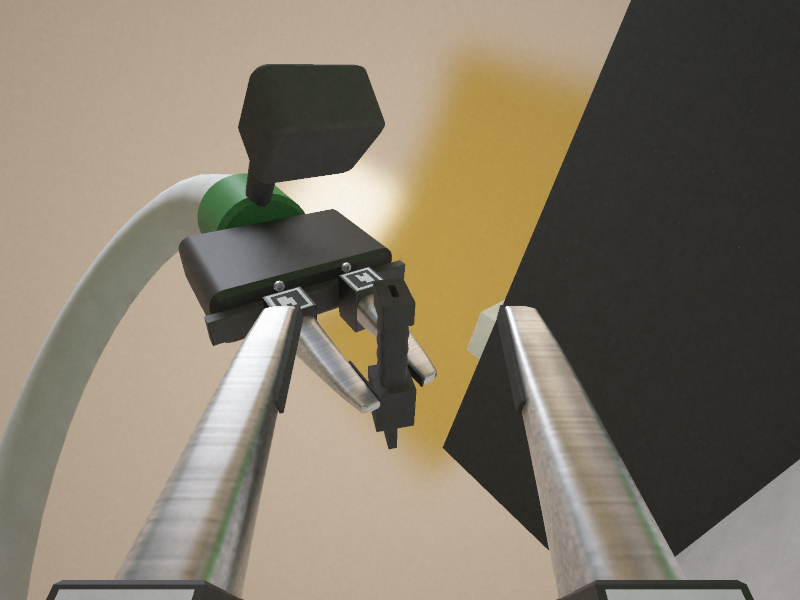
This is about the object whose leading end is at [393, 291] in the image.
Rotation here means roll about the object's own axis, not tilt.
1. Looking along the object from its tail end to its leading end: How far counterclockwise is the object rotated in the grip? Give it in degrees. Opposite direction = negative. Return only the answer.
21.4
